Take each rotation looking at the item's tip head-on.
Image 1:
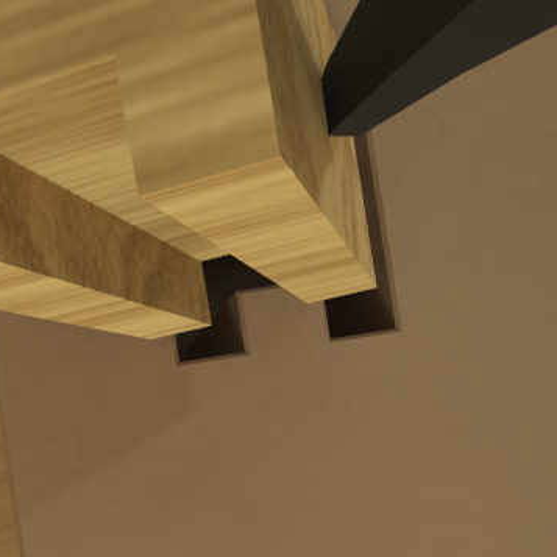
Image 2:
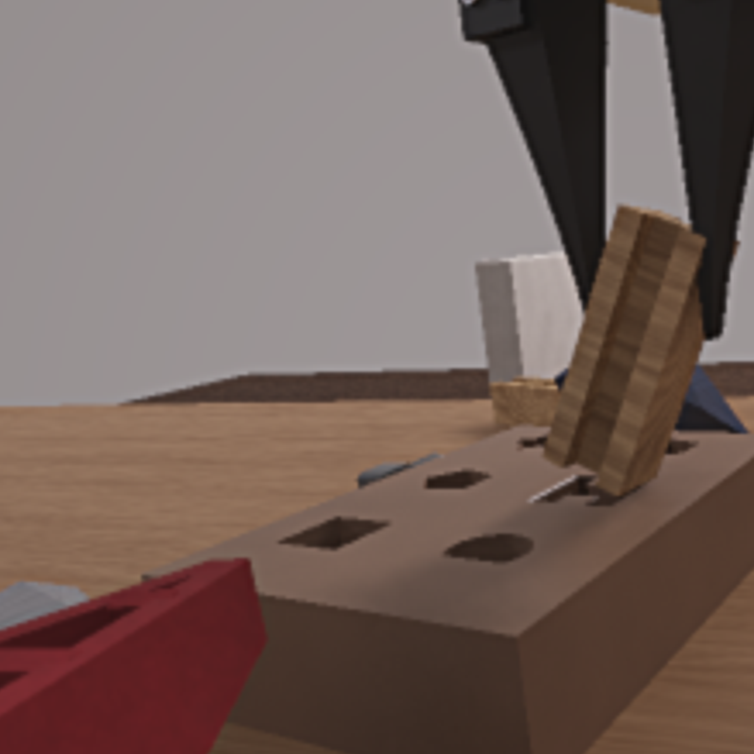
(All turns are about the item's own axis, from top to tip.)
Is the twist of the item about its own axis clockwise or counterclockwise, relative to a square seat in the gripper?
clockwise
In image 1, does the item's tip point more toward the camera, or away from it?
away
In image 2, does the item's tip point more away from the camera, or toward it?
away
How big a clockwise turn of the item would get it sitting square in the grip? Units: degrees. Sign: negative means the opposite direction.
-11
